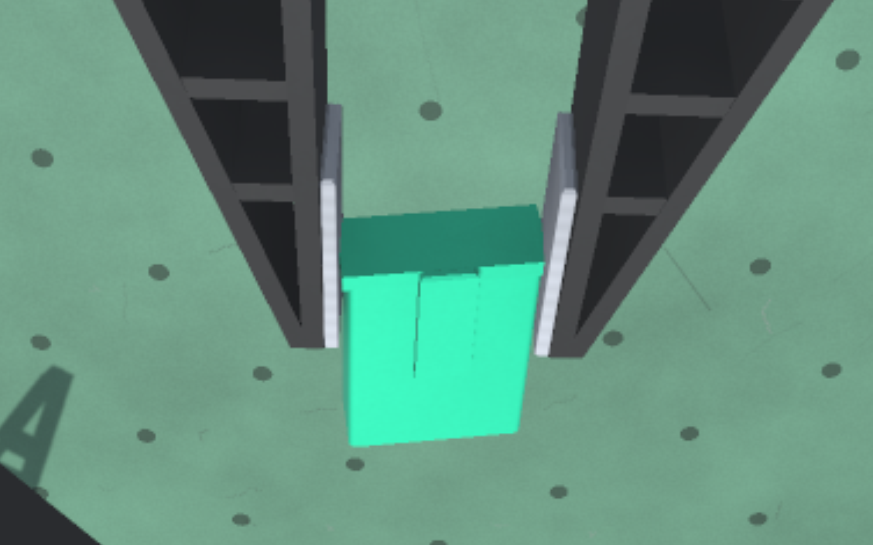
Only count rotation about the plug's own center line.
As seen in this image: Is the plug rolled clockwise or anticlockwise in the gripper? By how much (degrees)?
Anticlockwise, 9°
